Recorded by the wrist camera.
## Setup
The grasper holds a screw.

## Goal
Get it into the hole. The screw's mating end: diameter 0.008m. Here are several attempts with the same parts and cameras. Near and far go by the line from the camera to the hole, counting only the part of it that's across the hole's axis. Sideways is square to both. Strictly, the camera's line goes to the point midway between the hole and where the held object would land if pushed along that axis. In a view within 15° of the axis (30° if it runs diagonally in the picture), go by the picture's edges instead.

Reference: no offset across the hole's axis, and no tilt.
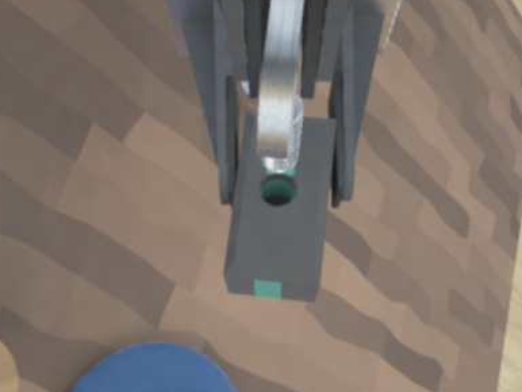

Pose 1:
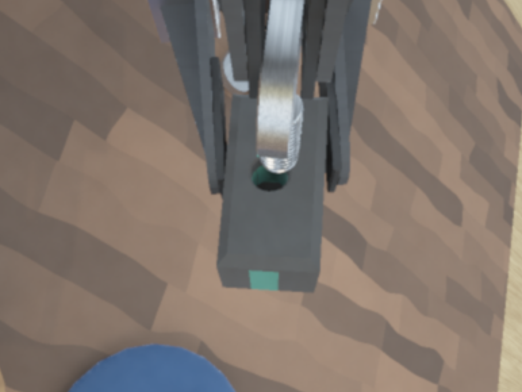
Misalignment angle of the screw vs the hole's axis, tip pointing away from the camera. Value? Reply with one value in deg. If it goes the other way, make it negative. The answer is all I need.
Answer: 0
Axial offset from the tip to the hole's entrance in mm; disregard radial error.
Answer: 7 mm

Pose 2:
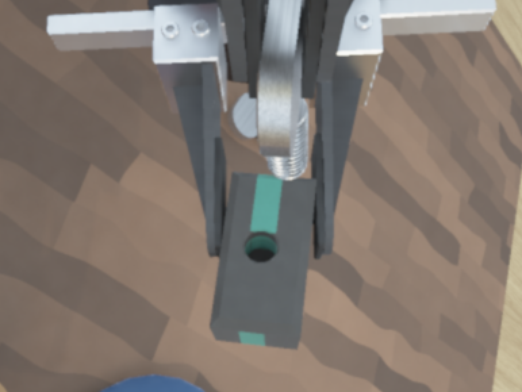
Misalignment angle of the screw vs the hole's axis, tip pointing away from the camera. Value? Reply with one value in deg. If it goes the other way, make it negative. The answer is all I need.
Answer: -3
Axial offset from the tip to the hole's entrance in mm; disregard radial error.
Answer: 25 mm

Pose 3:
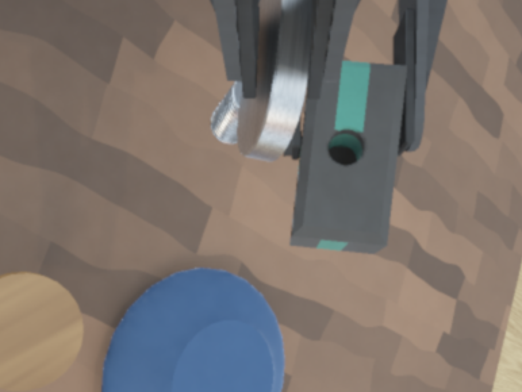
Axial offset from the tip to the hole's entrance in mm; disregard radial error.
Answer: 14 mm

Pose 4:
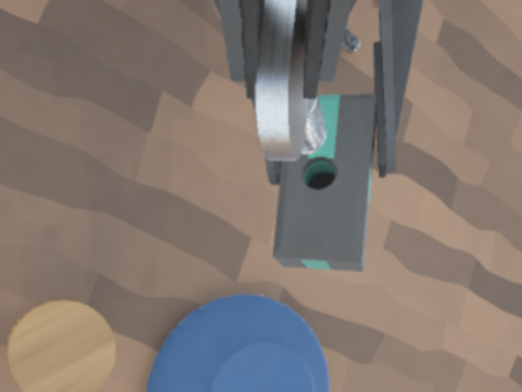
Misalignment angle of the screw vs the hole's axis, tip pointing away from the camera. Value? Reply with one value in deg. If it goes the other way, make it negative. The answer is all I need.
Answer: 0
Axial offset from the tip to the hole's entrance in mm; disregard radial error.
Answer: 23 mm

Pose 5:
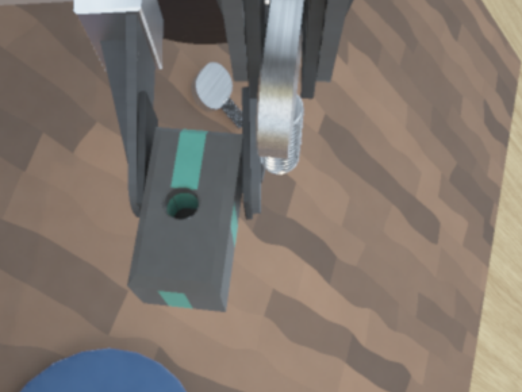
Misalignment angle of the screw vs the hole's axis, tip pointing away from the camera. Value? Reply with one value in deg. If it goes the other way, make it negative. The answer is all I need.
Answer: -1
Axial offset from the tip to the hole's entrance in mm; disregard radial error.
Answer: 17 mm

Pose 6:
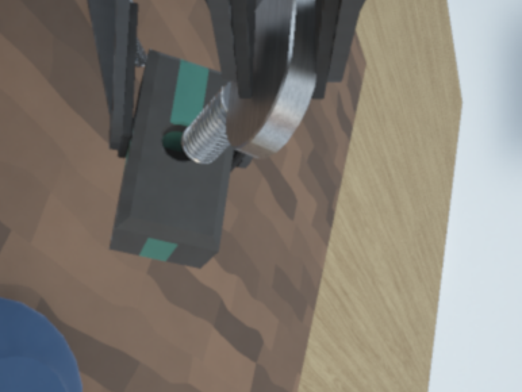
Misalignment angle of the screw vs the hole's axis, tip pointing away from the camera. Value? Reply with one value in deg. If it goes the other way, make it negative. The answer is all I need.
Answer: -7
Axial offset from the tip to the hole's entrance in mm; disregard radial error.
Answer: 8 mm

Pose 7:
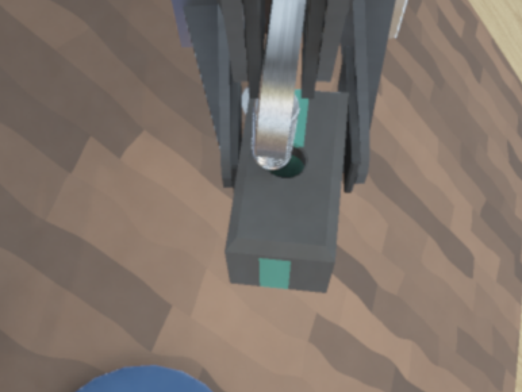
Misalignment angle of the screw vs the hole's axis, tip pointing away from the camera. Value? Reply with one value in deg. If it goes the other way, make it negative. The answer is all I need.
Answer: 8
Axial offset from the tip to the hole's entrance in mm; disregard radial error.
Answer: 2 mm
